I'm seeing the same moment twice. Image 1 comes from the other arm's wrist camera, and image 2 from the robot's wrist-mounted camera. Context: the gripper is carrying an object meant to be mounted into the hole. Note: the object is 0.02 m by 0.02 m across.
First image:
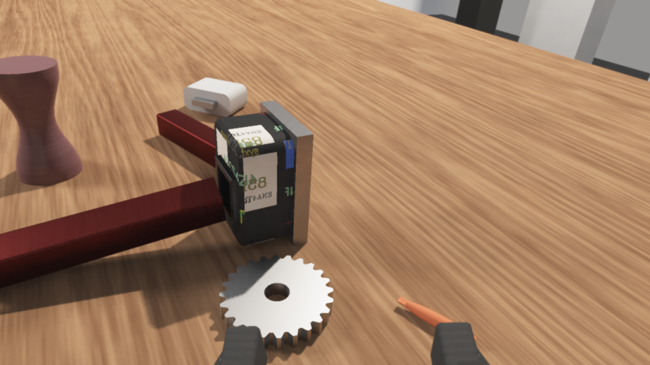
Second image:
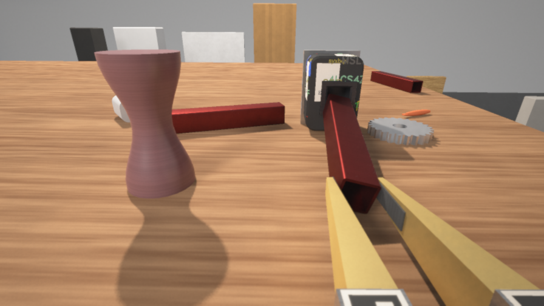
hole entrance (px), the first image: [224, 190]
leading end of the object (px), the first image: [219, 198]
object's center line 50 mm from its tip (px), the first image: [131, 223]
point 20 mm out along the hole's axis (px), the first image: [189, 197]
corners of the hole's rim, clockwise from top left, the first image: [217, 167], [228, 184], [230, 214], [219, 196]
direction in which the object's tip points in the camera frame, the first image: [0.91, -0.27, 0.30]
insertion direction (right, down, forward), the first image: [0.88, -0.19, 0.44]
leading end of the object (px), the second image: [336, 106]
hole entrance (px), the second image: [338, 98]
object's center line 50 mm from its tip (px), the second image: [341, 130]
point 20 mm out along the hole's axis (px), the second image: [342, 104]
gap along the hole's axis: 2.3 mm
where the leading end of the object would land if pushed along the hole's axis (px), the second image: [335, 105]
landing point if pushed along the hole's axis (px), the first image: [223, 197]
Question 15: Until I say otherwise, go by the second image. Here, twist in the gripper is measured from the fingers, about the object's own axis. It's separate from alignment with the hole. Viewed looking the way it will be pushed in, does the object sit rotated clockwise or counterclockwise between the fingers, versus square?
clockwise
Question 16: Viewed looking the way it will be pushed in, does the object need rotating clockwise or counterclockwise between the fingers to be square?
counterclockwise
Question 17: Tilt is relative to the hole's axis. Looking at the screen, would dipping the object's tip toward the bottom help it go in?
Yes
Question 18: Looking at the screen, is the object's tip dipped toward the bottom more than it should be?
No
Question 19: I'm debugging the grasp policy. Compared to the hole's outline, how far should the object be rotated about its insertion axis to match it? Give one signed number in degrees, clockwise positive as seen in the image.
-12°
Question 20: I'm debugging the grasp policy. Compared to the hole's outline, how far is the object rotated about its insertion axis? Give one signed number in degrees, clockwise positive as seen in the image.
12°
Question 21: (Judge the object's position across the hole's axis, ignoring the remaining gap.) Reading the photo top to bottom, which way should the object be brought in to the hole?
Toward the top
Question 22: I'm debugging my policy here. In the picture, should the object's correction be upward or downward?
Upward
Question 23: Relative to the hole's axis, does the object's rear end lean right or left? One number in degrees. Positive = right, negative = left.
-4
